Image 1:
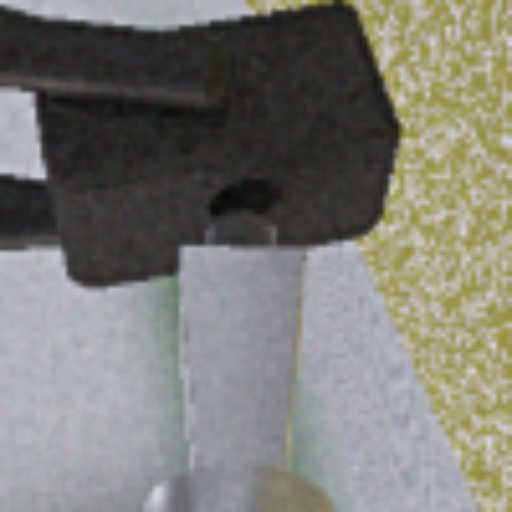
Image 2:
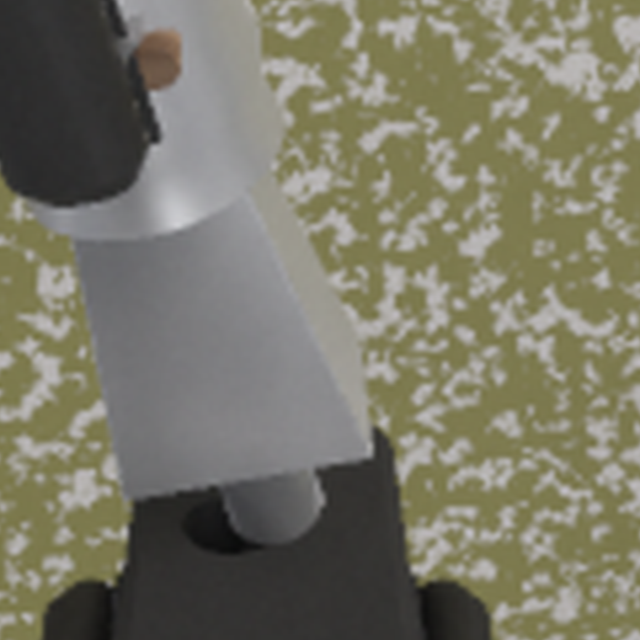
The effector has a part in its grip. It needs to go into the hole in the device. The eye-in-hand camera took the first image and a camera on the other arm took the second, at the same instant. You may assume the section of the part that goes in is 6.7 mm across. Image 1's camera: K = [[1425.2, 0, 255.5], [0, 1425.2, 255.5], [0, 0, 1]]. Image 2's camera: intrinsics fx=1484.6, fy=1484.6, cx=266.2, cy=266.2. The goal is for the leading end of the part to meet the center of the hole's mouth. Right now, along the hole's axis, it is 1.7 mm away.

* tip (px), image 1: (242, 234)
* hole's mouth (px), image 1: (244, 200)
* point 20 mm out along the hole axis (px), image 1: (299, 384)
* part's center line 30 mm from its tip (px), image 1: (239, 492)
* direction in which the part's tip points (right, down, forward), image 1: [0.00, -0.72, 0.70]
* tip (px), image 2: (277, 508)
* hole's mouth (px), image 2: (230, 524)
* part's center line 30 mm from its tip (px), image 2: (164, 185)
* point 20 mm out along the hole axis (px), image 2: (227, 276)
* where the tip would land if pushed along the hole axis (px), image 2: (277, 528)
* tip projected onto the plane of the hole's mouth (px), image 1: (238, 220)
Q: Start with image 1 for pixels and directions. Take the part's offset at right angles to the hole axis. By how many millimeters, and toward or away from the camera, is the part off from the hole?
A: 3.2 mm away from the camera.
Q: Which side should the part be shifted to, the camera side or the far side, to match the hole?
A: The camera side, 3.2 mm.
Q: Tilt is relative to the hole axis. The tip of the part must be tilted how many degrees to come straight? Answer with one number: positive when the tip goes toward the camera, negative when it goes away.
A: +16°
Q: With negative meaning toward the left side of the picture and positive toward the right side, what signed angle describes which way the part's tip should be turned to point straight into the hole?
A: -12°
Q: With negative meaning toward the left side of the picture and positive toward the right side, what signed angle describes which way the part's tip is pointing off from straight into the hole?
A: +12°
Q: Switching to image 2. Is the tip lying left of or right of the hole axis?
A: right
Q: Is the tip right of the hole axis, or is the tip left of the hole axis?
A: right
